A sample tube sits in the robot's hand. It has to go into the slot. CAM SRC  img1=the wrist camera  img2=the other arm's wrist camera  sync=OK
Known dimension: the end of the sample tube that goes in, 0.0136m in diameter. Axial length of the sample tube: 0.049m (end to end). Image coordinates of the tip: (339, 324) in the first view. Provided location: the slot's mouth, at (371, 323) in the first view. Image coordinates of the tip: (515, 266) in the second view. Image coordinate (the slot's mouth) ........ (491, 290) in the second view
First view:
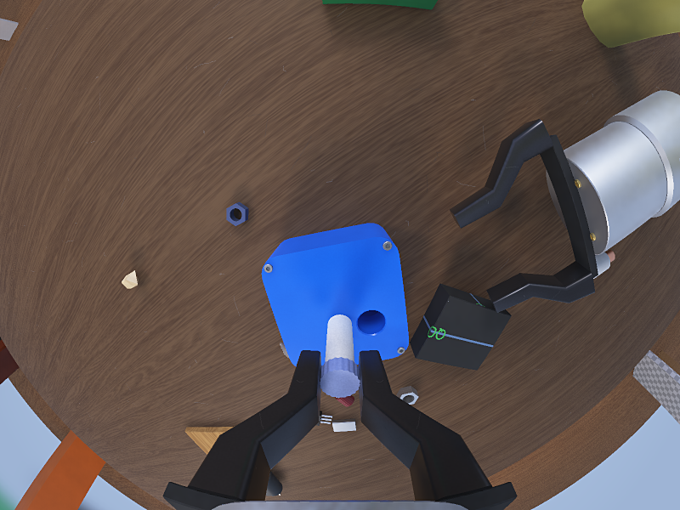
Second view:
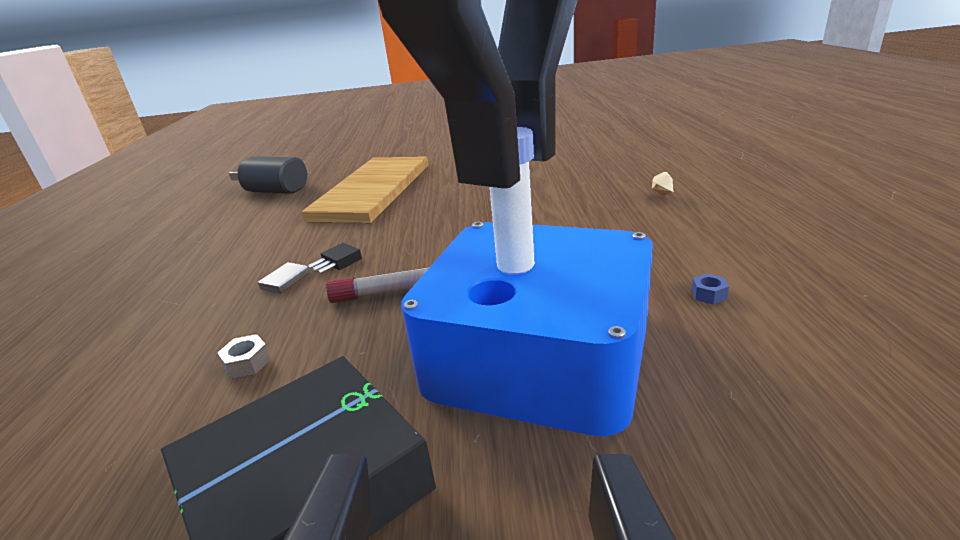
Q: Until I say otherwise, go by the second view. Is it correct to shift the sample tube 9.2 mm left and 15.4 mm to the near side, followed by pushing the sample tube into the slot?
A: Yes. It's already straight, so go ahead.
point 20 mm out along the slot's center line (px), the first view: (375, 343)
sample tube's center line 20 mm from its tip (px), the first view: (339, 344)
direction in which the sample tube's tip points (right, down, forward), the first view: [0.00, -0.30, 0.95]
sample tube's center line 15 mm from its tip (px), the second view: (512, 228)
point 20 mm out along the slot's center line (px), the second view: (486, 238)
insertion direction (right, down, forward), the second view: [0.10, 0.87, 0.49]
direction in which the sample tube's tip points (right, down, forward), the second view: [0.10, 0.86, 0.50]
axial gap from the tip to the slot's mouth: 0.2 mm
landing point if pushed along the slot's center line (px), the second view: (515, 266)
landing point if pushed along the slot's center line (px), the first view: (339, 323)

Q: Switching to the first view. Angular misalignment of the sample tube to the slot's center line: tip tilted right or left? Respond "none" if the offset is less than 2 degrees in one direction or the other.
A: none
